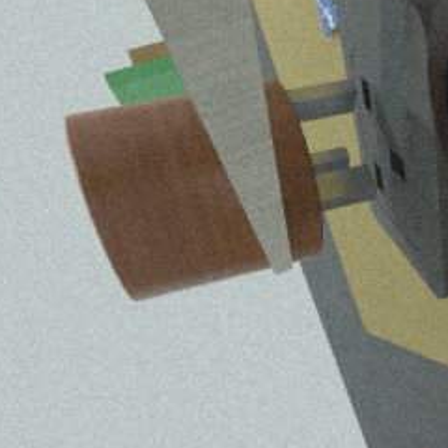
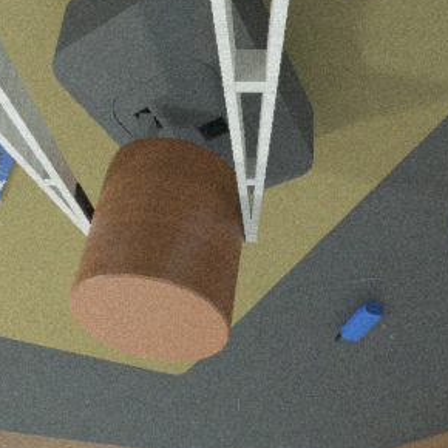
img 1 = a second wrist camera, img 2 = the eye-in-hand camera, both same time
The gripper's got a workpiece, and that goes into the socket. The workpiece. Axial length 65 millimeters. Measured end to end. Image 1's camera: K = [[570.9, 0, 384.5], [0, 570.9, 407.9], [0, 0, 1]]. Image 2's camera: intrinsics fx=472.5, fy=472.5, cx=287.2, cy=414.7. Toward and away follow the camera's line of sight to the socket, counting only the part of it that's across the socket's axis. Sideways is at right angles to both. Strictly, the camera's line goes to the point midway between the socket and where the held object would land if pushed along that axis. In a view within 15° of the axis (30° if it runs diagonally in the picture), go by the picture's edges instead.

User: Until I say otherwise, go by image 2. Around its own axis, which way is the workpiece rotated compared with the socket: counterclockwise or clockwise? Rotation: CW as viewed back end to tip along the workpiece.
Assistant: Clockwise
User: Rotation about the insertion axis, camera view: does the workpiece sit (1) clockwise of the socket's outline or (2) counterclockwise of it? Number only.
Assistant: 1
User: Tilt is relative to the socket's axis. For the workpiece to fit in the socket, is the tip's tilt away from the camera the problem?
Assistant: Yes
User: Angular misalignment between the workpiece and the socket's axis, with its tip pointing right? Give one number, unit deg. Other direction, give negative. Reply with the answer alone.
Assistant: 4
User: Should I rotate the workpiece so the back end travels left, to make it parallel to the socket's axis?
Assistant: No
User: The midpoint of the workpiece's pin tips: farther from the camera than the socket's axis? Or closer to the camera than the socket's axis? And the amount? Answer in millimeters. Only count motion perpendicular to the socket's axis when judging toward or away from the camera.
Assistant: Farther, 2.5 mm
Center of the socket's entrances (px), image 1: [386, 153]
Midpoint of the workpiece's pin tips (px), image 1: [362, 158]
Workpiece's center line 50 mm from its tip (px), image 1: [168, 200]
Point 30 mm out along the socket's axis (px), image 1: [275, 189]
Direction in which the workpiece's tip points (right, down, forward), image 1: [0.93, -0.30, 0.22]
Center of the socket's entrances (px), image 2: [194, 137]
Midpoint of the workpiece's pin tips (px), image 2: [187, 156]
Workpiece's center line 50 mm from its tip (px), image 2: [161, 280]
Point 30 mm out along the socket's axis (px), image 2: [186, 213]
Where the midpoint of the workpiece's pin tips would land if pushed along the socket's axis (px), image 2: [189, 142]
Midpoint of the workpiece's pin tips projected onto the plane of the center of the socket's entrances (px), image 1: [382, 151]
